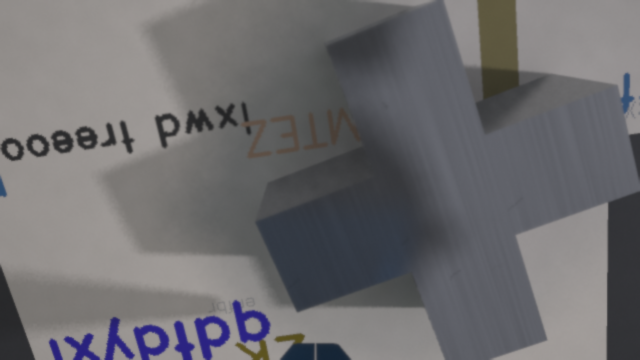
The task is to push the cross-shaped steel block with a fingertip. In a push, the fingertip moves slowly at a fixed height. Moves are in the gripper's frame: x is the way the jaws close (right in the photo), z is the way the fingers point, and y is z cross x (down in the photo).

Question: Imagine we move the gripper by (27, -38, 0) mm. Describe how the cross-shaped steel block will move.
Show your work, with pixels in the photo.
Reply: The push goes from (315, 351) to (451, 186).
In the photo, it goes mostly up.
The center of mass is at (431, 186). Projected to the push's height, it's at (438, 194).
The push's line passes through the center of mass.
Pushing up, through the center of mass, slides it with almost no turn.
Answer: It slides along with almost no turn.
